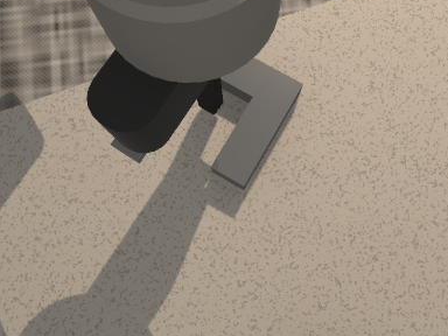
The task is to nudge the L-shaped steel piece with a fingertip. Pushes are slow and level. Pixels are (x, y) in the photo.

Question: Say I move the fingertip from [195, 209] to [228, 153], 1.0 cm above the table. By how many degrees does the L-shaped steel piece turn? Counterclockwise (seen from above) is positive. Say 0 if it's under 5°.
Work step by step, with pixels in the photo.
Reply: In the photo, it goes mostly up.
The center of mass is at [252, 112].
The push's line passes through the center of mass.
Pushing up, through the center of mass, slides it with almost no turn.
Answer: 0
